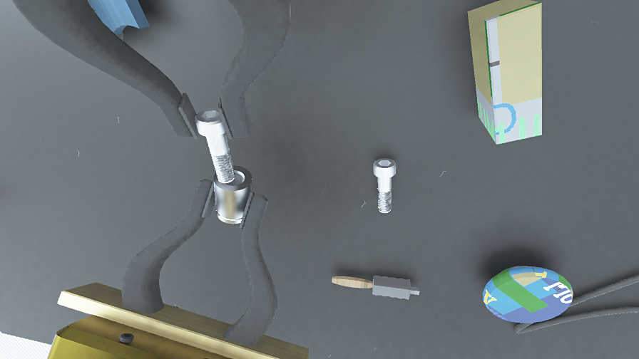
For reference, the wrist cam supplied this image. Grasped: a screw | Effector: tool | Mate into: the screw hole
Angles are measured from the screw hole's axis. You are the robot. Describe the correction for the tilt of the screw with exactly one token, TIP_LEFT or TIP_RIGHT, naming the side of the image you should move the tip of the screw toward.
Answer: TIP_LEFT

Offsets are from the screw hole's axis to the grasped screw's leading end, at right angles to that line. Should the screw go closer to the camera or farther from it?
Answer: Farther

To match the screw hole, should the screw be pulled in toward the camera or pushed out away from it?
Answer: Pushed out

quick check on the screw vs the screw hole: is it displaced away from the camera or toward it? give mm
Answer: toward the camera, 1.4 mm

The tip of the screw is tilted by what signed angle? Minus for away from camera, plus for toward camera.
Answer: +2°

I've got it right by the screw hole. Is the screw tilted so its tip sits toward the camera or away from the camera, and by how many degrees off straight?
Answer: Tip toward the camera, 2°

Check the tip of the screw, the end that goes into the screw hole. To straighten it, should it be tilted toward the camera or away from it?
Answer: Away from it

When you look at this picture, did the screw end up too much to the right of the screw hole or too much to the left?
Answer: left
